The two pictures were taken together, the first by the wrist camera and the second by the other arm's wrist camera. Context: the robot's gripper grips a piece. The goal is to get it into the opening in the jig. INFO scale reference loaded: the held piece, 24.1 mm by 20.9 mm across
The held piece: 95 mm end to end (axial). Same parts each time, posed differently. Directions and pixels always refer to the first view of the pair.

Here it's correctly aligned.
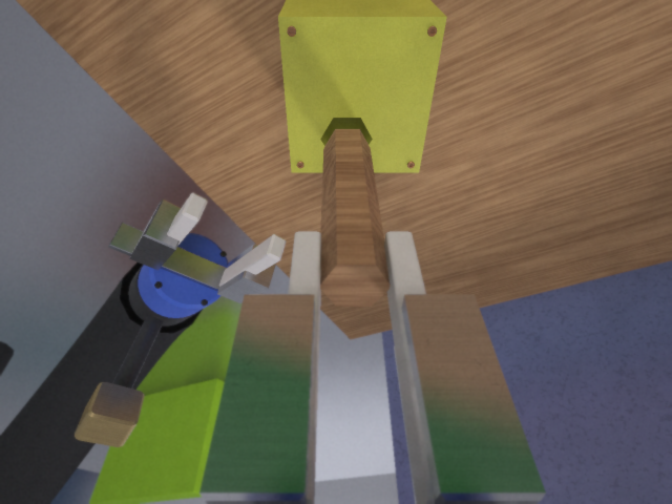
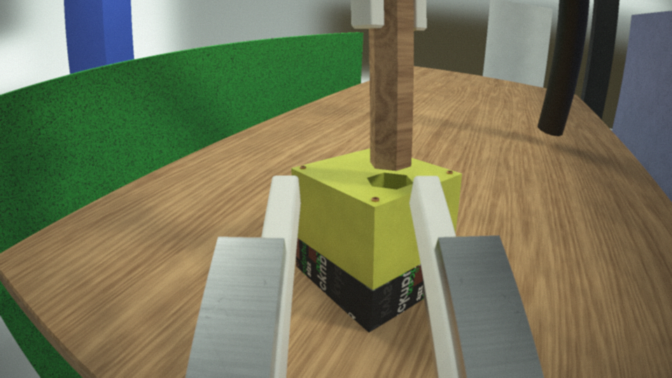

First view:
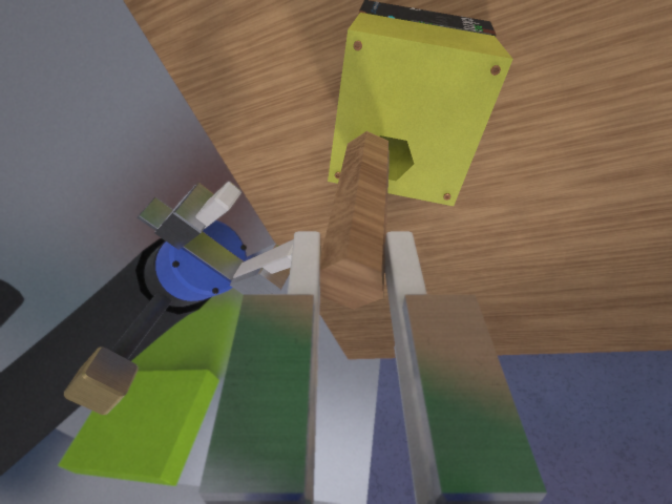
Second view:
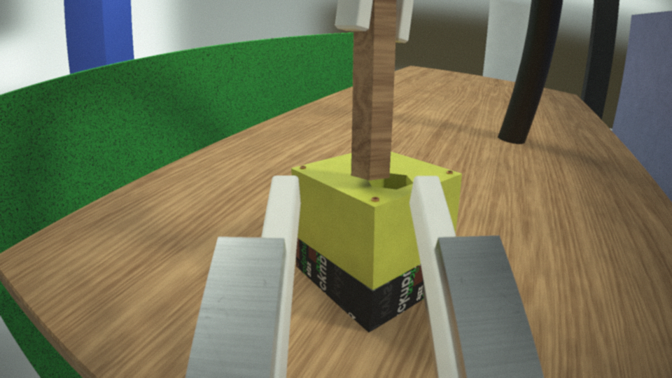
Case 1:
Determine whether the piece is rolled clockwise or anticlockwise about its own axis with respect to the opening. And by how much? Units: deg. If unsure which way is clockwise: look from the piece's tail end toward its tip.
15° clockwise
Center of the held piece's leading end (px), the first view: (368, 153)
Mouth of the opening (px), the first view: (388, 159)
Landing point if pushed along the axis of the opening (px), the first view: (369, 148)
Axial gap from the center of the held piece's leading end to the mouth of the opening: 6.0 mm

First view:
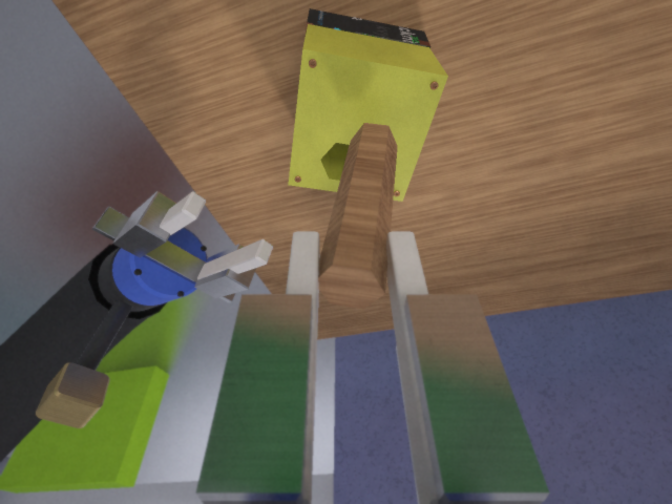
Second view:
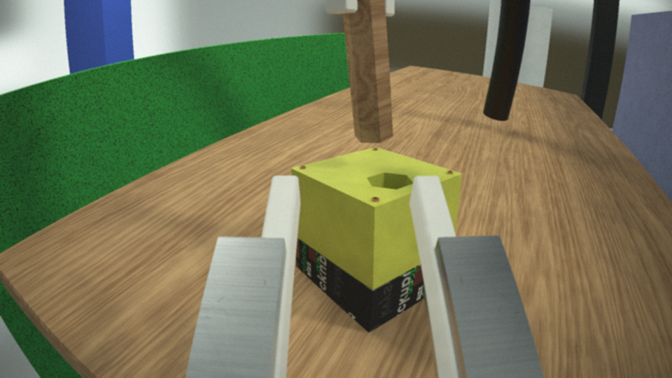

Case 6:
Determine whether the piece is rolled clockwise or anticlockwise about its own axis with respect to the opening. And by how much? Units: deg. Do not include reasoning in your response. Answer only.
7° anticlockwise
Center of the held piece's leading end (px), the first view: (373, 143)
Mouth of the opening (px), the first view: (343, 163)
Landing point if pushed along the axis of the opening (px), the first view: (371, 126)
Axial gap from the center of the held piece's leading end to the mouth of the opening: 19.6 mm

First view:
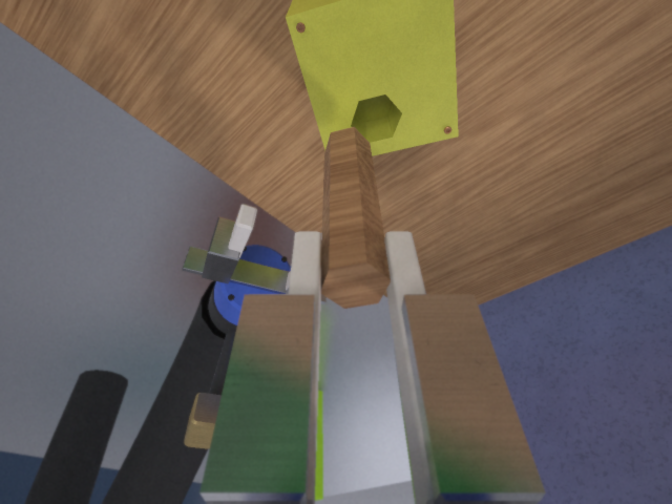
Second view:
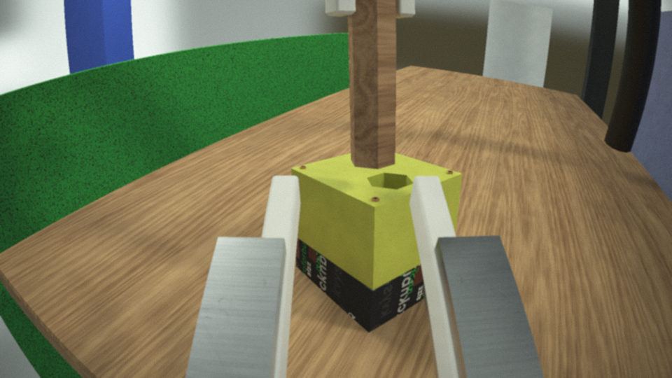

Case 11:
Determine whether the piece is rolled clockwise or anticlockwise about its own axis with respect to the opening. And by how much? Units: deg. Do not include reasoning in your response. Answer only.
0°
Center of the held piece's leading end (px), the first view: (346, 148)
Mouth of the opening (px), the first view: (376, 119)
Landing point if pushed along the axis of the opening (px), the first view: (346, 134)
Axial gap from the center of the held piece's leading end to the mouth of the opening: 15.7 mm

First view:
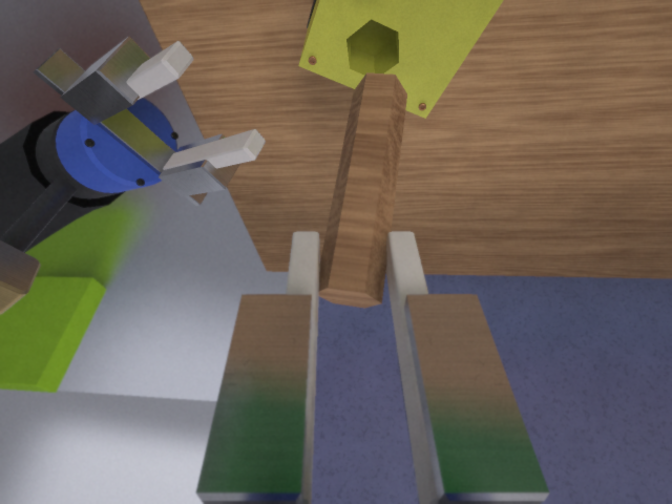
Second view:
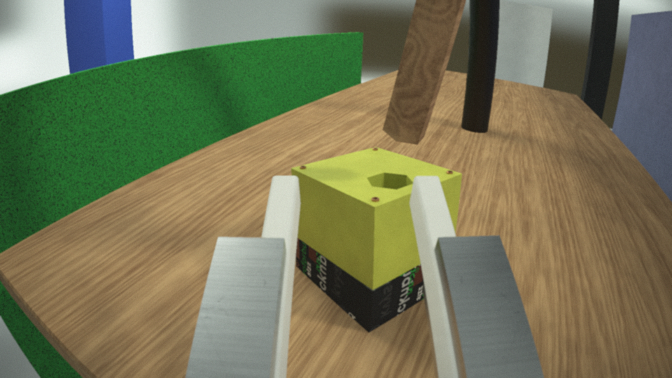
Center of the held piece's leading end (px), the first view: (380, 92)
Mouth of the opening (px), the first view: (373, 51)
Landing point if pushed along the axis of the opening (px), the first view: (378, 64)
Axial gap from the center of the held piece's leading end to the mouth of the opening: 27.5 mm
